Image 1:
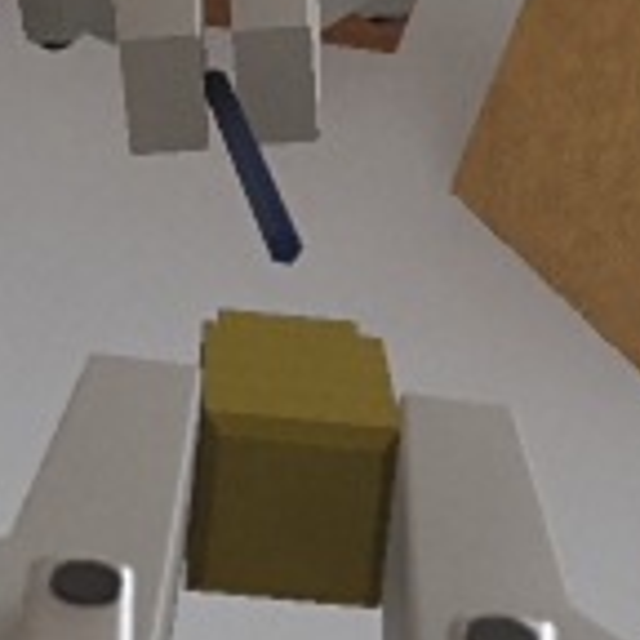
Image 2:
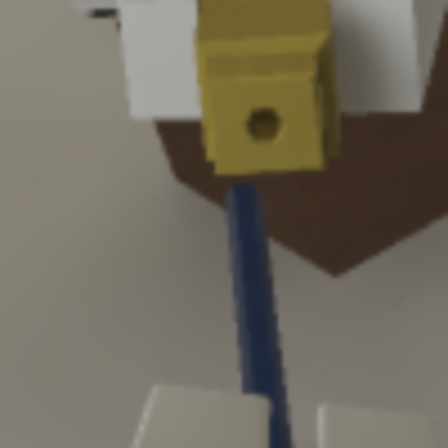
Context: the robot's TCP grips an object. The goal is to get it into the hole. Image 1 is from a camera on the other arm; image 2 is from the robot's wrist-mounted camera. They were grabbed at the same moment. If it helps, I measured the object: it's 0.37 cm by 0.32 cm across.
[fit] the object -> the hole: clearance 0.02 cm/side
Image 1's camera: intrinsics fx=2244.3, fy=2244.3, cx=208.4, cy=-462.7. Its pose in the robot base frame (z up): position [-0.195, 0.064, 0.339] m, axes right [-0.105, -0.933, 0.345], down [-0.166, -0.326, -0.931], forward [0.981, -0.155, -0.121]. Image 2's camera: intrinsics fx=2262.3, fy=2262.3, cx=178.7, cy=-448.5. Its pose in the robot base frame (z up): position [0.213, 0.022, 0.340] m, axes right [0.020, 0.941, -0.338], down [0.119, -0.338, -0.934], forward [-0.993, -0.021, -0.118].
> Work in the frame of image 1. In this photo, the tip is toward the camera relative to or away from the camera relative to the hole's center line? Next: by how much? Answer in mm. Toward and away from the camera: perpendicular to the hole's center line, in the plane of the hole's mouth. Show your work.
Image 1: tip at (285, 247), hole at (280, 376)
Image 2: tip at (243, 196), hole at (264, 126)
Let g be the gap along the axis, d the offset away from image 1's camera, and s the offset to the right in image 1
s ≈ 1.6 mm
In image 1 it looks 11.3 mm out along the axis: 0.42 g - 0.91 d + 0.01 s = 11.3
In image 2 it looks 6.8 mm out along the axis: 0.45 g + 0.89 d - 0.03 s = 6.8
Solving: g = 20.8 mm, d = -2.8 mm
Final answer: toward, 2.8 mm
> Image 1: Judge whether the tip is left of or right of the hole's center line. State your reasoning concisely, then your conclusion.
Tip at (285, 247), hole at (280, 376)
Gap along the axis ≈ 21.0 mm
Pushed straight in, it lands at (295, 342)
Its miss has a component of 18.6 px right
Scale that way ≈ 11.7 px/mm
Offset = 18.6 / 11.7 = 1.6 mm
Final answer: right
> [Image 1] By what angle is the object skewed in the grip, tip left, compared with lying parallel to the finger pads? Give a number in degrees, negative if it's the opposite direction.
-6
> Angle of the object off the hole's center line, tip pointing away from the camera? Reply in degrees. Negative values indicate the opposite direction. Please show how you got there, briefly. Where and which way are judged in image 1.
Tip at (285, 247)
50 mm back along its center line: (222, 98)
If it were straight, that would be at (266, 82)
The difference has a component of 10.7 px away from the camera
At about 8.38 px/mm, that's 10.7 / 8.38 = 1.3 mm
Its rear end leans asin(1.3 / 50) = 1° that way, so its tip points toward the camera
Final answer: -1
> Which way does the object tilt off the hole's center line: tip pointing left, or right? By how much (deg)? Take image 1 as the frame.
right, 6 degrees
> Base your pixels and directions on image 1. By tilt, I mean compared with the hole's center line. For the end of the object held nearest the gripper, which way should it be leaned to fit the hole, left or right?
right
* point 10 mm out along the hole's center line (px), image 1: (276, 327)
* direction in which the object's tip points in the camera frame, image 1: [0.11, 0.03, -0.99]
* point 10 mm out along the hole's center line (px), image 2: (261, 170)
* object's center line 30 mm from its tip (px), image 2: (263, 382)
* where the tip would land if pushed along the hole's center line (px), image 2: (253, 99)
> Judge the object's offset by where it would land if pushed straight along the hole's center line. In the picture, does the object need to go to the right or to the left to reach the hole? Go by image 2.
It needs to go to the right.
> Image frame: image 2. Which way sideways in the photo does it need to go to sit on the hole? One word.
right
